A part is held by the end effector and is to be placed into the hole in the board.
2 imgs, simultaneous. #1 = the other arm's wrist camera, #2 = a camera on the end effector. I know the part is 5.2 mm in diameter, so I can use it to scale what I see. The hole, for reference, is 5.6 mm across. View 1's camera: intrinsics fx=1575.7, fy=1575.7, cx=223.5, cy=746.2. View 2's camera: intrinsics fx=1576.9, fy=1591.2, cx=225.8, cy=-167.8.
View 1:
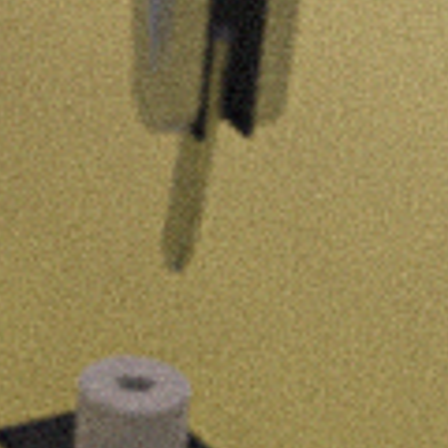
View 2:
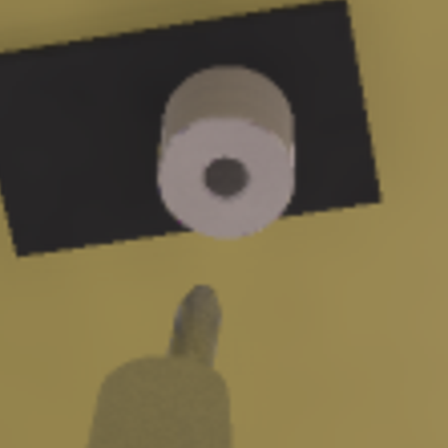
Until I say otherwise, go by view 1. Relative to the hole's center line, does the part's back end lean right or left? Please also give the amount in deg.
Right, 4°
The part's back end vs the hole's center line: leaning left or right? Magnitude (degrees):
Right, 4°
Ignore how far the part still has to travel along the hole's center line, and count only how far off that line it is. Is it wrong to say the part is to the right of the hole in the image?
No
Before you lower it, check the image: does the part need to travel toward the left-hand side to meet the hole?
Yes
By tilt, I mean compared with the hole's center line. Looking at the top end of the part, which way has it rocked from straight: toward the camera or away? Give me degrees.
Toward the camera, 4°
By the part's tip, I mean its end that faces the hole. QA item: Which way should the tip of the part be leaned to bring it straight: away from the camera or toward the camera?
The tip should be leaned 4° toward the camera.
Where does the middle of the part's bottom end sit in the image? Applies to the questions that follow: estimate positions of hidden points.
(175, 266)
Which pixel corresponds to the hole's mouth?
(135, 382)
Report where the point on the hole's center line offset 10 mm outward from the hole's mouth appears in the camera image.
(140, 322)
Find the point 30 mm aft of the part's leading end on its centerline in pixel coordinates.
(211, 61)
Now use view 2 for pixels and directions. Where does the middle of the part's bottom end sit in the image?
(203, 296)
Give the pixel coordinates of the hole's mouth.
(225, 179)
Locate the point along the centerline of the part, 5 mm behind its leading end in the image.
(197, 323)
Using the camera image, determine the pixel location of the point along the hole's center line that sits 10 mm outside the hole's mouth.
(223, 222)
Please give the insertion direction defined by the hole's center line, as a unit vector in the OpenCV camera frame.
[0.02, -0.31, 0.95]
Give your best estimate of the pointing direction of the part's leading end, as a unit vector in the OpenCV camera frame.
[0.11, -0.34, 0.93]
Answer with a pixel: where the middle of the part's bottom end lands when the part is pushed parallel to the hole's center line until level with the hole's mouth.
(208, 206)
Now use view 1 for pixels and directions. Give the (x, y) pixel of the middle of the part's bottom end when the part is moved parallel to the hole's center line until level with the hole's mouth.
(163, 386)
